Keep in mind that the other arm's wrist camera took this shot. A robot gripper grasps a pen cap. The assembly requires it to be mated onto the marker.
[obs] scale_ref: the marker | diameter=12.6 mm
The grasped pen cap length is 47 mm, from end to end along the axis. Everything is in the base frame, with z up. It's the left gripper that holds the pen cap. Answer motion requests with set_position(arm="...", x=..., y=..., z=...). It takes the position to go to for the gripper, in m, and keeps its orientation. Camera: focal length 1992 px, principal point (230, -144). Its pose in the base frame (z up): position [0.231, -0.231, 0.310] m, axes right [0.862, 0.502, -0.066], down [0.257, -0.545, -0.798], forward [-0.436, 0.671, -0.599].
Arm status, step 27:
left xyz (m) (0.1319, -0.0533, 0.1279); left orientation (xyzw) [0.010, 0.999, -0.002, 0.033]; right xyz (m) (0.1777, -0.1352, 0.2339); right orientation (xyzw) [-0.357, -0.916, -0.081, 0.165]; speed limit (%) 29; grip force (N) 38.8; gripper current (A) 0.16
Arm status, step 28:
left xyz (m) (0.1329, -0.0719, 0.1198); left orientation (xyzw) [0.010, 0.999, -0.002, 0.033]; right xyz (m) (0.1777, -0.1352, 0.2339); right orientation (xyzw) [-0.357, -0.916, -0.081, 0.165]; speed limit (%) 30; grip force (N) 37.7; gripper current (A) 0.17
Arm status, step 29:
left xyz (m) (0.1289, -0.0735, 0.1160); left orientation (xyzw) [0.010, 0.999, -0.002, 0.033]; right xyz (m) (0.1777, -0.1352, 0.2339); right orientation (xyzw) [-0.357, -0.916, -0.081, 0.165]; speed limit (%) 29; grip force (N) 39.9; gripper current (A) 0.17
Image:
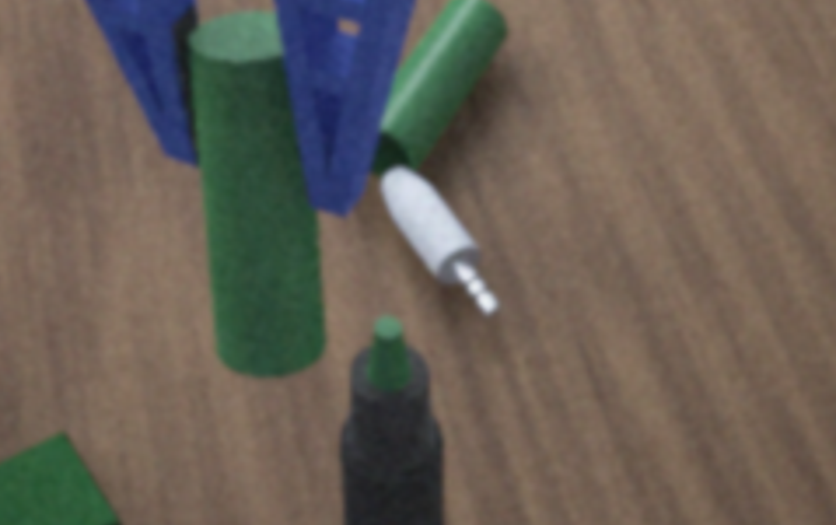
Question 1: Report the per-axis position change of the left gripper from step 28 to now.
(-0.0040, -0.0016, -0.0038)
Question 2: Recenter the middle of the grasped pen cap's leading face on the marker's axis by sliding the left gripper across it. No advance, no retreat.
set_position(arm="left", x=0.1403, y=-0.0608, z=0.1160)
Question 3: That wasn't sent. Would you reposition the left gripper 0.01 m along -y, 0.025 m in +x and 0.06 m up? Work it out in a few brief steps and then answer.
Now at (0.1289, -0.0735, 0.1160)
Move by (0.0250, -0.0100, 0.0600)
x: 0.1289 + 0.0250 = 0.1539
y: -0.0735 - 0.0100 = -0.0835
z: 0.1160 + 0.0600 = 0.1760
Final answer: set_position(arm="left", x=0.1539, y=-0.0835, z=0.1760)
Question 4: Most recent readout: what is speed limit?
29%
